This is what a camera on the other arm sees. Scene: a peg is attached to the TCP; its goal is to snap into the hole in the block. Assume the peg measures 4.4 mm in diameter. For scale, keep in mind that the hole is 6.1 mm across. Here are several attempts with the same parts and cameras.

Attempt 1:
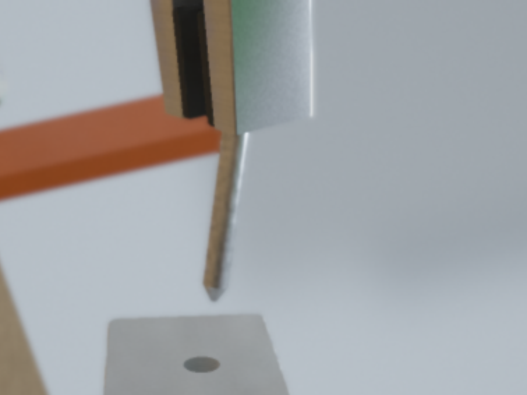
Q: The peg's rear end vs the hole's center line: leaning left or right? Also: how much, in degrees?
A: 8 deg right
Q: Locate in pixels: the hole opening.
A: (201, 364)
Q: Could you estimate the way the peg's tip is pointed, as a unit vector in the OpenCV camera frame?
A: [-0.13, 0.96, 0.23]

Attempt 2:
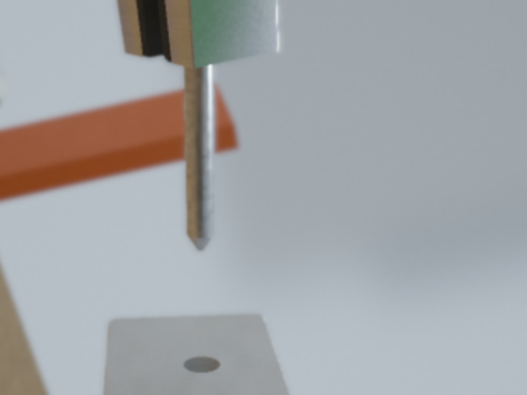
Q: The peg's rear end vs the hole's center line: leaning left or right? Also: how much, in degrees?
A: 0 deg
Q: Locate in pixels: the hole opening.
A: (201, 364)
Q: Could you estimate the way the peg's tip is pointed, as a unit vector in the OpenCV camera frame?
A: [0.00, 0.92, 0.40]

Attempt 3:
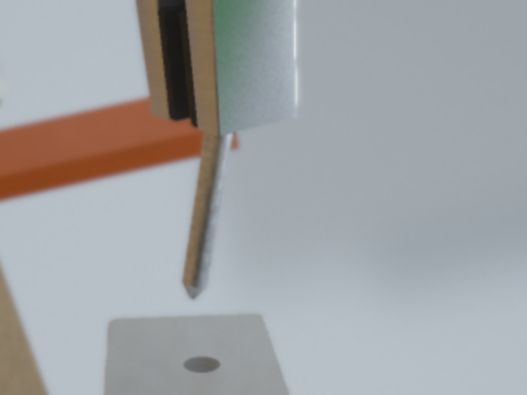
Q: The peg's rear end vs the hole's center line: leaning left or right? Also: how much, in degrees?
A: 9 deg right
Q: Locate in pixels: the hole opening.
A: (201, 364)
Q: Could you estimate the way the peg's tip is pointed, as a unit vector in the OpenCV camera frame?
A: [-0.16, 0.94, 0.31]

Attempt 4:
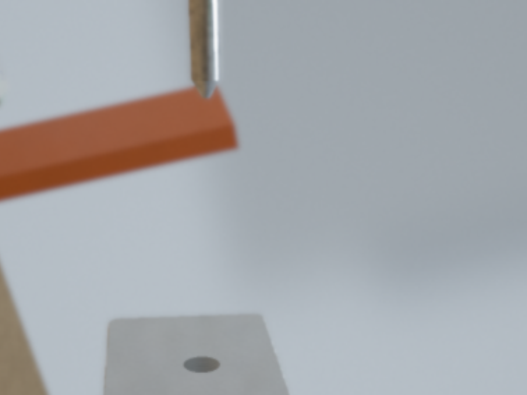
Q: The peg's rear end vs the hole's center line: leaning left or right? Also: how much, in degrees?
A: 1 deg left
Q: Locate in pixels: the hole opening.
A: (201, 364)
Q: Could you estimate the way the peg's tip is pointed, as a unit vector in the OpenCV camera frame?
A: [0.02, 0.93, 0.37]

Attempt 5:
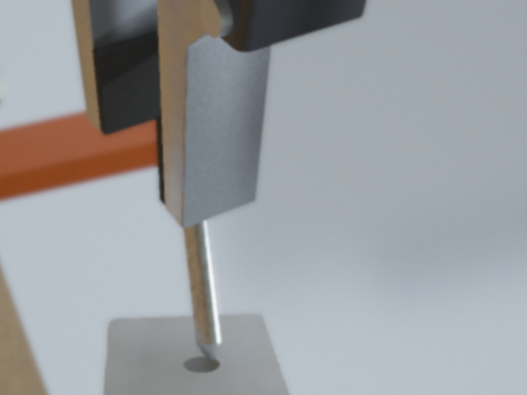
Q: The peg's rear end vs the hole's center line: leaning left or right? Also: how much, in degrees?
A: 6 deg left
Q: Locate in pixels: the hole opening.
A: (201, 364)
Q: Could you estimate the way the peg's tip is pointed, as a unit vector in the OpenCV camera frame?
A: [0.11, 0.99, 0.00]

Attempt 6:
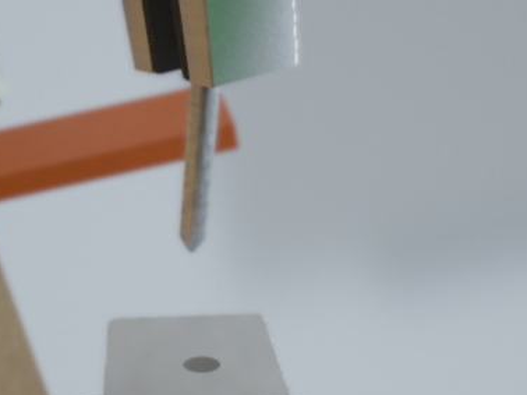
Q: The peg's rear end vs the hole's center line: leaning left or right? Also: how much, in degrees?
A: 5 deg right
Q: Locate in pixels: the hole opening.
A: (201, 364)
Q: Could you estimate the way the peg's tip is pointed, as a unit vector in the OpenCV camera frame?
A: [-0.10, 0.85, 0.52]

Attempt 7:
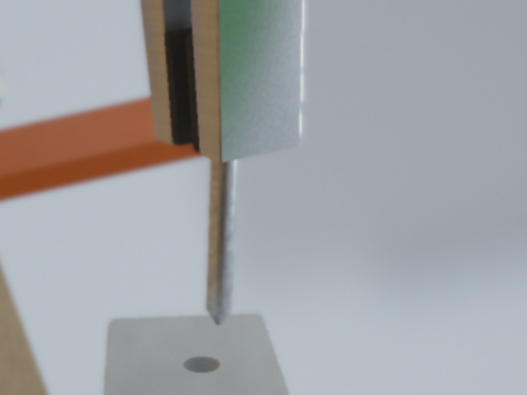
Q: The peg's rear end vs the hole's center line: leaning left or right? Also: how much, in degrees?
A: 2 deg right
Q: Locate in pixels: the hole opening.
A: (201, 364)
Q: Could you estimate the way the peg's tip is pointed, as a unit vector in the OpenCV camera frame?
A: [-0.04, 0.93, 0.38]

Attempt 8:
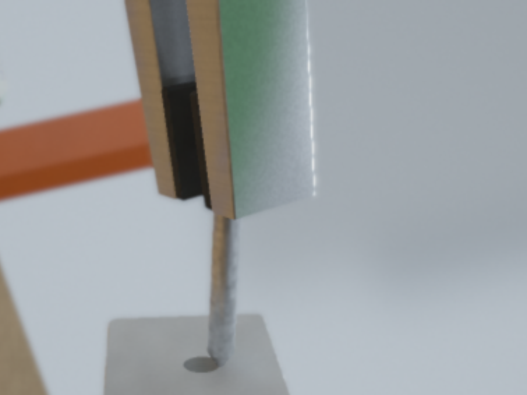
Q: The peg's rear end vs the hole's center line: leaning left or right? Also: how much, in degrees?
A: 2 deg right
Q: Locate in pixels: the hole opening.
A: (201, 364)
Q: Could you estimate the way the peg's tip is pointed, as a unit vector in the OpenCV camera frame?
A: [-0.05, 0.88, 0.47]
